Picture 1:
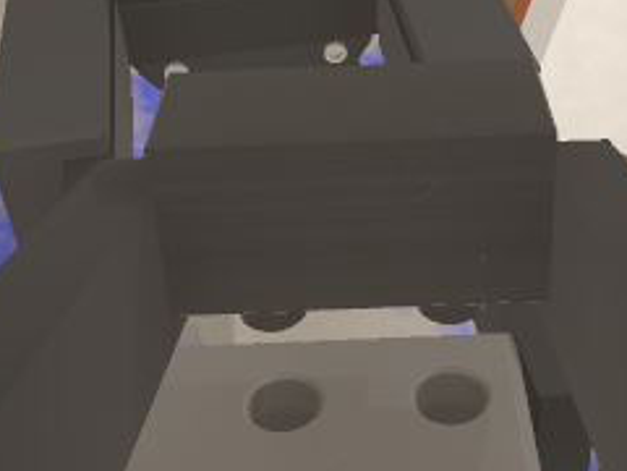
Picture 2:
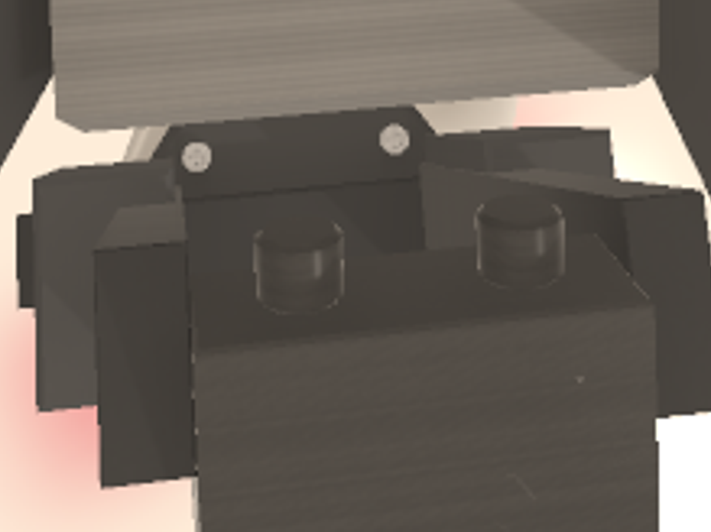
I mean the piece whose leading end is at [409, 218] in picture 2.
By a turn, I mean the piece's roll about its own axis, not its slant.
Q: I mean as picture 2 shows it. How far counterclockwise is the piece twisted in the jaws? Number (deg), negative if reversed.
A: 0
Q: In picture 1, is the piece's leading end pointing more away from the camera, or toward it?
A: Away
